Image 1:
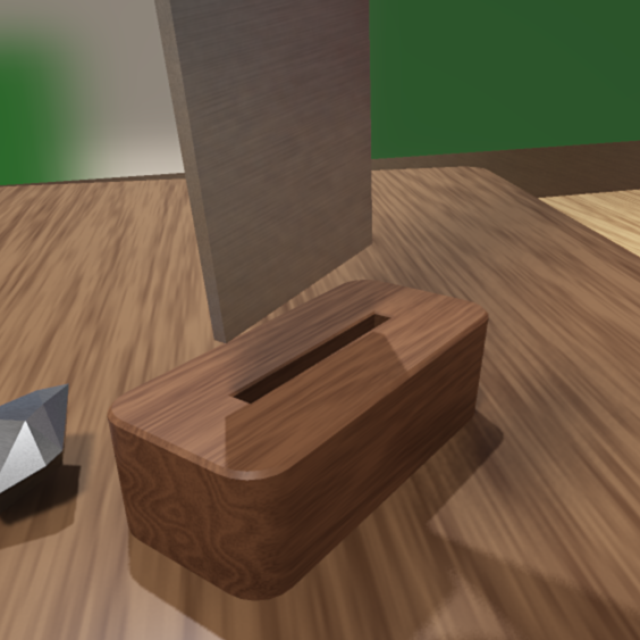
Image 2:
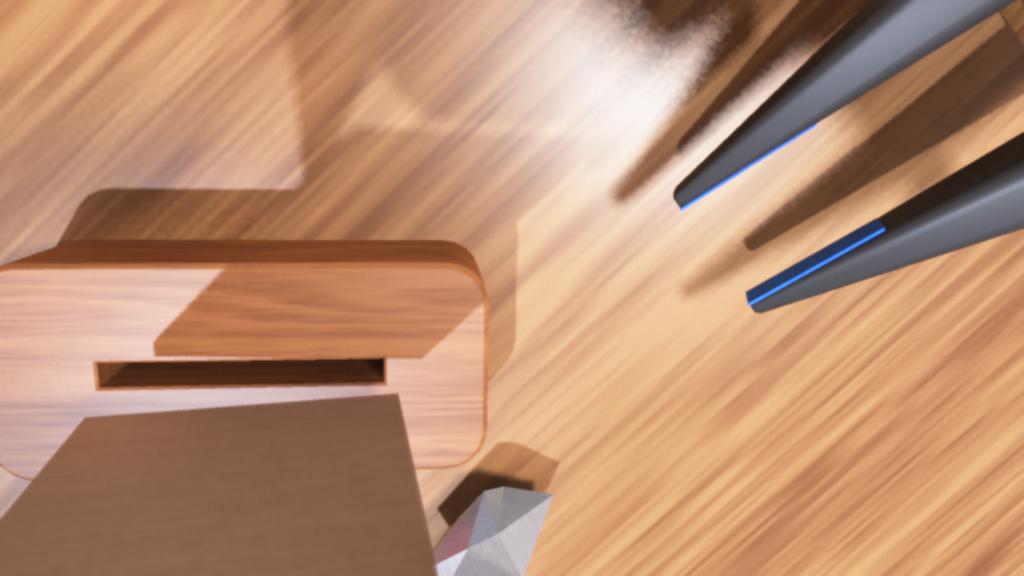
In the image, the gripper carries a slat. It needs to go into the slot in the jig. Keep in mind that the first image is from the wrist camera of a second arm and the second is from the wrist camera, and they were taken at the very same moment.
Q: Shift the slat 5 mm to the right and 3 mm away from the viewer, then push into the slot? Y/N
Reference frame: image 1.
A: No. Swing the slat's back end 4 deg to the right and 5 deg away from the viewer, pivoting on its leading end. Then make that move, and guide it straight in.
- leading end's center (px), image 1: (301, 287)
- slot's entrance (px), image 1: (320, 351)
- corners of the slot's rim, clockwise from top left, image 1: (231, 395), (374, 311), (392, 316), (250, 402)
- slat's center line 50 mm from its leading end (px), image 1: (282, 56)
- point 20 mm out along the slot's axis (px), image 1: (321, 277)
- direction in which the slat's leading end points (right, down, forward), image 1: [0.09, 0.79, 0.60]
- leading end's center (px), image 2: (248, 412)
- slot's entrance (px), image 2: (243, 373)
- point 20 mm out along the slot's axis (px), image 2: (220, 405)
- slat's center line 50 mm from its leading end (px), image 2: (210, 542)
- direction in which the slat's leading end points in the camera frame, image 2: [-0.22, -0.20, 0.95]
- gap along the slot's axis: 19 mm
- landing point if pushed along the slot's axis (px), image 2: (267, 381)
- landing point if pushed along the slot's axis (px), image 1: (302, 356)

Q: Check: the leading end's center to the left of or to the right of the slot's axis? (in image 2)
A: right

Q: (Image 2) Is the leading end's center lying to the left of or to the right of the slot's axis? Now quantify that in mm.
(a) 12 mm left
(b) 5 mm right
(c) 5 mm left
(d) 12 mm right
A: b
